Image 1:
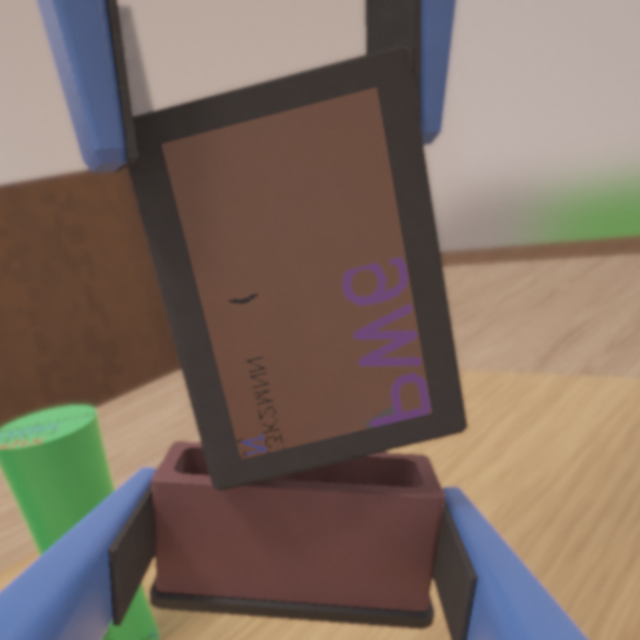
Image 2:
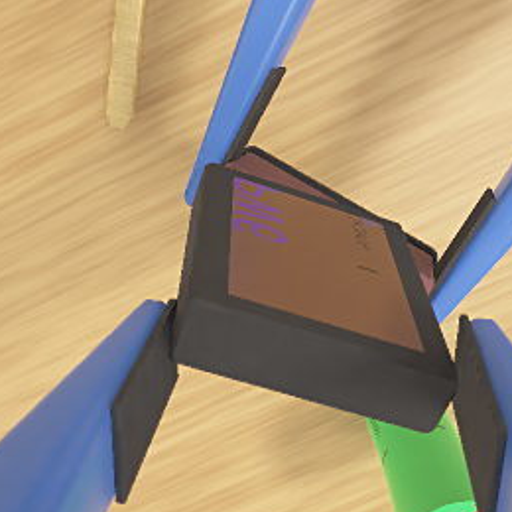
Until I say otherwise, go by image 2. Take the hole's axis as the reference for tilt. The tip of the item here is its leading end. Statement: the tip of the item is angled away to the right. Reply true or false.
false
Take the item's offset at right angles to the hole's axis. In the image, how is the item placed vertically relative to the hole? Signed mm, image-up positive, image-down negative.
+11.7 mm
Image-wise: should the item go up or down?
Down
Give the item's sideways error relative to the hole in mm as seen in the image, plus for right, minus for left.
-1.8 mm
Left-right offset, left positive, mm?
1.8 mm
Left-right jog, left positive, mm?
-1.8 mm
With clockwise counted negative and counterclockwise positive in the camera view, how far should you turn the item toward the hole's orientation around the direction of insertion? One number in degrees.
-8°
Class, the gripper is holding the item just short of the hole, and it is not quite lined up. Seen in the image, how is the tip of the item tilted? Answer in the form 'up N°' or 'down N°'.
up 13°
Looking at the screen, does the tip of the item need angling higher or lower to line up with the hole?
Lower
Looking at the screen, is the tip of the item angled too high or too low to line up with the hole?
Too high
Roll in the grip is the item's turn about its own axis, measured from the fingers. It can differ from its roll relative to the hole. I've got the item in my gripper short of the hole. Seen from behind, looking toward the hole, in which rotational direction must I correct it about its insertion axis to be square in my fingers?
Counter-clockwise
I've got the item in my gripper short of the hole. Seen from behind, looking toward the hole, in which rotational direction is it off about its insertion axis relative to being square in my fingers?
Clockwise
